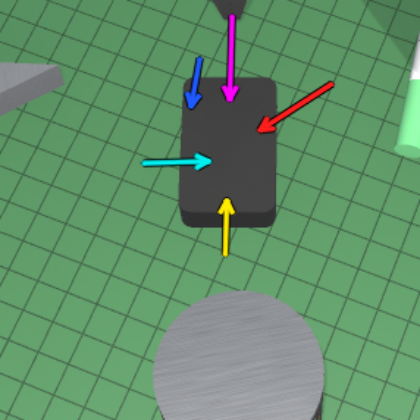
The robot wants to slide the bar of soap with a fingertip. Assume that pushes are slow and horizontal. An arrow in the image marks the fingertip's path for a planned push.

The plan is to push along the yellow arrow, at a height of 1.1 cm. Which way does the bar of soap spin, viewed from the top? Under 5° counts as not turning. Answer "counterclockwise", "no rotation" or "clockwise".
no rotation
